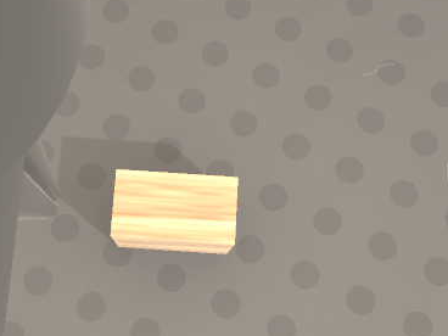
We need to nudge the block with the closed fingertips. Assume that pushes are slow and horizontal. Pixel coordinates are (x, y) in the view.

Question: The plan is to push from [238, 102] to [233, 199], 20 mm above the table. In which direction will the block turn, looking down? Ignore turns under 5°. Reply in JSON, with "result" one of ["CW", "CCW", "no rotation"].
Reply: {"result": "CW"}
